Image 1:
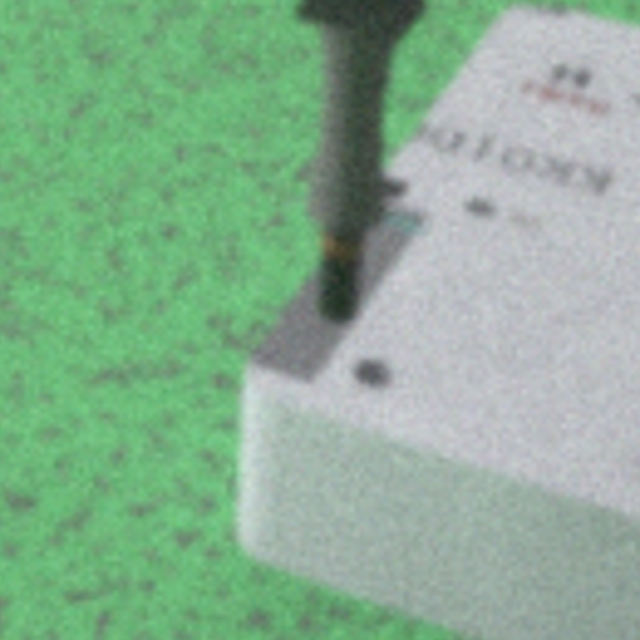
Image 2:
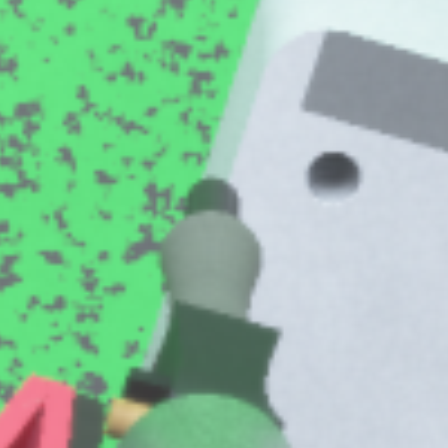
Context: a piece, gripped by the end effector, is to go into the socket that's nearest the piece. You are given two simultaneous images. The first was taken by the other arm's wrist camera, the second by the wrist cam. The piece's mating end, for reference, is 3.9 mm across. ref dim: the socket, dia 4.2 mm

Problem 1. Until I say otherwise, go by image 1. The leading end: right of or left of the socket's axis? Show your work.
Leading end at [338, 310], socket at [375, 373]
Gap along the axis ≈ 13.4 mm
Pushed straight in, it lands at [330, 434]
Its miss has a component of 40.6 px left
Scale that way ≈ 11.19 px/mm
Offset = 40.6 / 11.19 = 3.6 mm
Final answer: Left

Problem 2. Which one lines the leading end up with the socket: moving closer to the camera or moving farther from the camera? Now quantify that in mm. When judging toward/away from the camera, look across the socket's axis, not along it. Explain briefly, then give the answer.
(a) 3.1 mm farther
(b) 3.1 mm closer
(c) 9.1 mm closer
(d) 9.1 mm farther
Image 1: leading end at [338, 310], socket at [375, 373]
Image 2: leading end at [212, 201], socket at [333, 178]
Let g be the gap along the axis, d the offset away from image 1's camera, and s the offset to the right in image 1
s ≈ -3.6 mm
In image 1 it looks 4.9 mm out along the axis: 0.79 g + 0.61 d + 0.01 s = 4.9
In image 2 it looks -8.8 mm across the axis (right is positive): 1.0 d - 0.09 s = -8.8
Solving: g = 13.3 mm, d = -9.1 mm
Final answer: d
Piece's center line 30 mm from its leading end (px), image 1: [361, 8]
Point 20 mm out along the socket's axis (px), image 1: [388, 189]
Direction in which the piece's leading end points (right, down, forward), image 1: [-0.04, 0.90, 0.43]
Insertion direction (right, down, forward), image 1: [-0.03, 0.91, 0.42]
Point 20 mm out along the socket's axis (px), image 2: [346, 278]
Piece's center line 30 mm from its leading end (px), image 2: [207, 383]
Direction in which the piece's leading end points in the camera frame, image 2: [0.01, -0.45, 0.89]
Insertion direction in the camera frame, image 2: [-0.01, -0.44, 0.90]
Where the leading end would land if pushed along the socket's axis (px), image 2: [212, 138]
